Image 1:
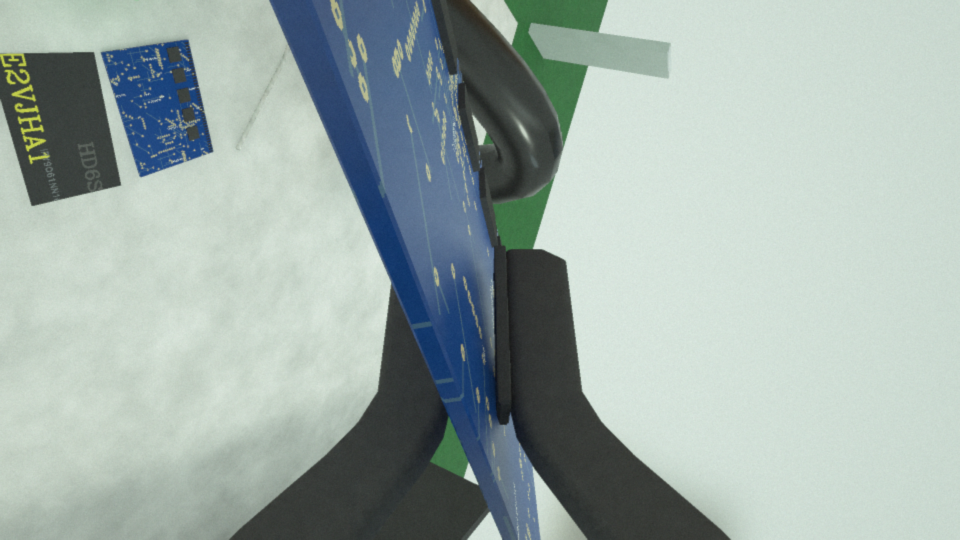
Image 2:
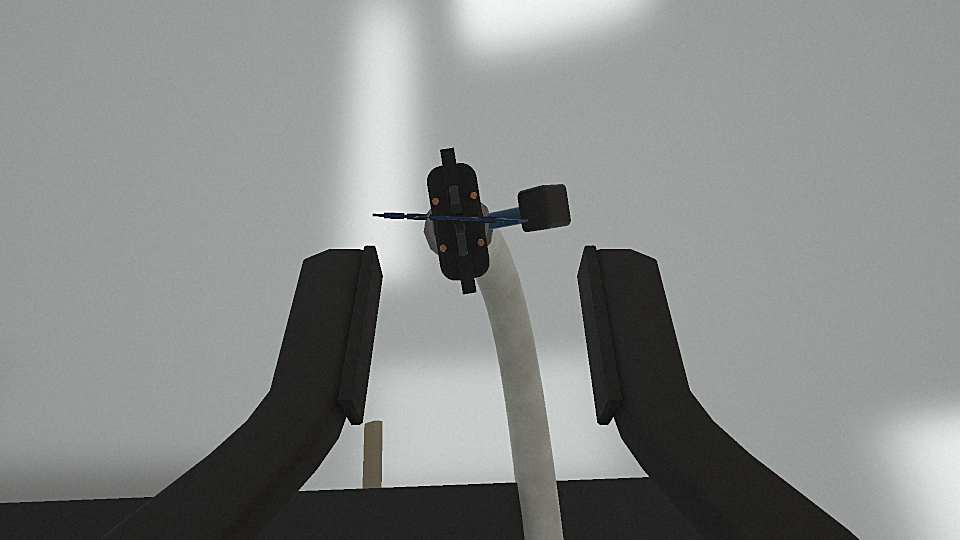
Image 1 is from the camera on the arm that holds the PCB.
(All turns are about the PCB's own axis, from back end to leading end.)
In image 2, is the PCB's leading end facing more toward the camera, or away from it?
toward

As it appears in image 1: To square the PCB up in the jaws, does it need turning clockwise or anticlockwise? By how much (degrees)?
11.7° clockwise

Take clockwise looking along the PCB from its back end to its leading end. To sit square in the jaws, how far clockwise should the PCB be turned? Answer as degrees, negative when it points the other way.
11.7
